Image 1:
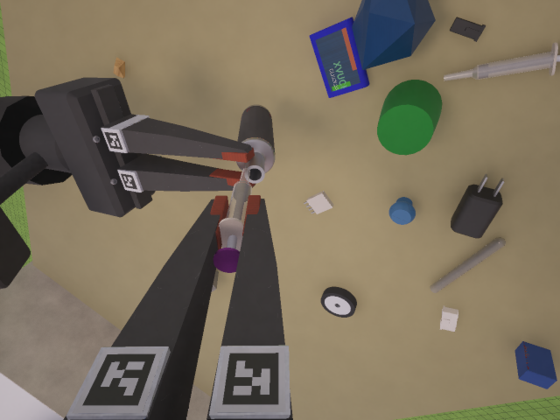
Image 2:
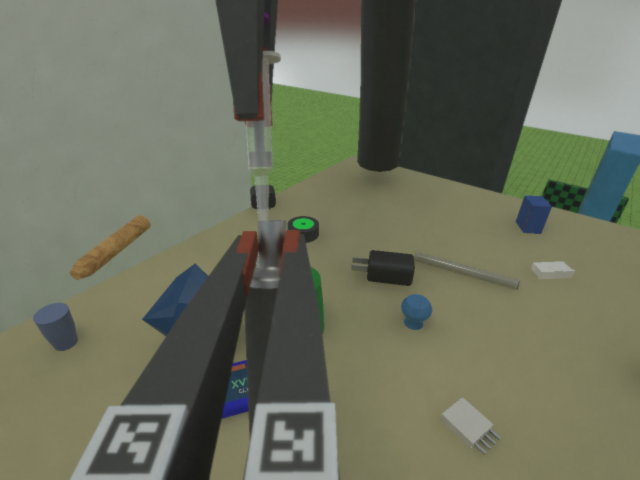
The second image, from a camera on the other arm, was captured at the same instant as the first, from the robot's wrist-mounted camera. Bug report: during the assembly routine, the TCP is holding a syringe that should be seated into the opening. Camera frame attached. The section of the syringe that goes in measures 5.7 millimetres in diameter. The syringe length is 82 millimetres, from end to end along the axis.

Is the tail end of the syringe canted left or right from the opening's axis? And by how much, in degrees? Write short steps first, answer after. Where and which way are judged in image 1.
Tip at (246, 171)
50 mm back along its center line: (237, 216)
If it were straight, that would be at (242, 217)
The difference has a component of 5.2 px left
At about 2.05 px/mm, that's 5.2 / 2.05 = 2.5 mm
Its tail end leans asin(2.5 / 50) = 3° that way, so its tip points right
=> left, 3 degrees
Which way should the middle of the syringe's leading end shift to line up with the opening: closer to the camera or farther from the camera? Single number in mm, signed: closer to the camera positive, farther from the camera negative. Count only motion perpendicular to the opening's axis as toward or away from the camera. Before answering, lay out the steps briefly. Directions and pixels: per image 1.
Image 1: tip at (246, 171), opening at (254, 174)
Image 2: tip at (263, 220), opening at (272, 220)
Let g be the gap along the axis, d the offset away from image 1's camera, and s the offset to the right in image 1
s ≈ -5.3 mm
In image 1 it looks -1.9 mm out along the axis: 0.46 g + 0.89 d + 0.02 s = -1.9
In image 2 it looks 0.0 mm out along the axis: 1.0 g - 0.02 d + 0.05 s = 0.0
Solving: g = 0.2 mm, d = -2.1 mm
=> -2.1
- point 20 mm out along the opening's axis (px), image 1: (254, 190)
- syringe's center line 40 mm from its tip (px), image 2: (258, 125)
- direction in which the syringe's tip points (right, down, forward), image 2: [0.03, 0.99, 0.15]
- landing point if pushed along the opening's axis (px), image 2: (263, 221)
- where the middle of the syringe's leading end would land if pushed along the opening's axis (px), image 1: (246, 170)
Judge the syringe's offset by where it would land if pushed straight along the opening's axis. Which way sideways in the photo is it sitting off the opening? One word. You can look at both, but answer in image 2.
left
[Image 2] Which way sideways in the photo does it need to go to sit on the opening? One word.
right
